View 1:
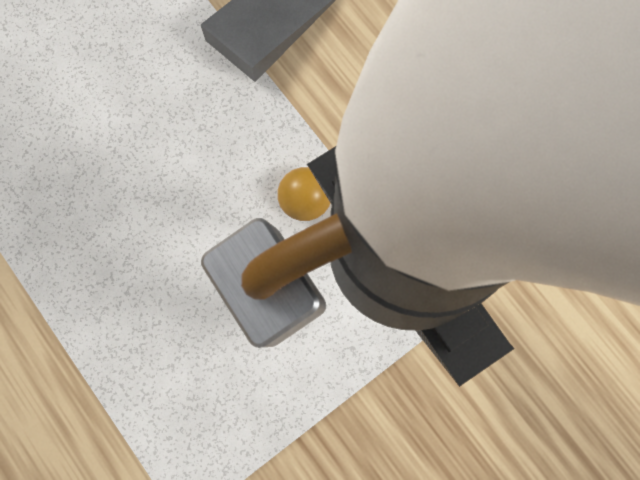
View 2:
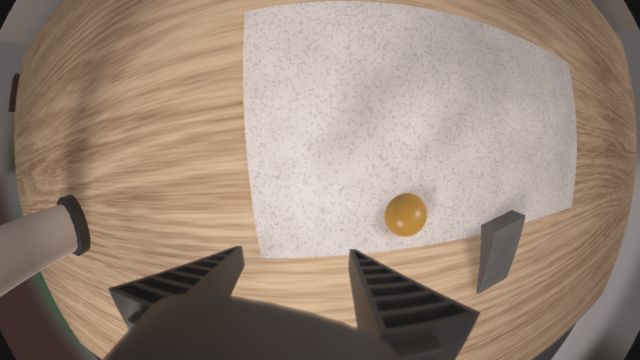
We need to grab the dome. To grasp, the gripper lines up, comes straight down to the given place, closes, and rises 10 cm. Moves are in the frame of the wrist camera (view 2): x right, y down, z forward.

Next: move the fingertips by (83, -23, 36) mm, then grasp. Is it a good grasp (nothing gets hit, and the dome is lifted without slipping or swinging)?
No

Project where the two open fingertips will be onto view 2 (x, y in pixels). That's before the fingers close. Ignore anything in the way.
(376, 208) and (447, 206)

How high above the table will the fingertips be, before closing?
15 mm

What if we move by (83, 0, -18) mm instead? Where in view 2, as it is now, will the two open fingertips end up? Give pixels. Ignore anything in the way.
(401, 268) and (490, 254)

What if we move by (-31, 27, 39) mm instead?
(225, 268) and (299, 274)
